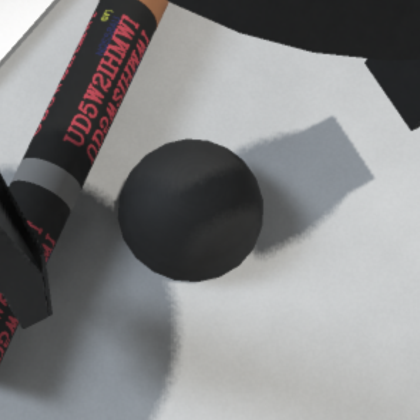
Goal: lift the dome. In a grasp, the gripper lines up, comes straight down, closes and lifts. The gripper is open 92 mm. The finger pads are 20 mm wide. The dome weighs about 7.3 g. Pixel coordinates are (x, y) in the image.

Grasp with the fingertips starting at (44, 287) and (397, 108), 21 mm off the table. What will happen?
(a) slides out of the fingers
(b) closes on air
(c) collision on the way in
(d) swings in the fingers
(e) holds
b
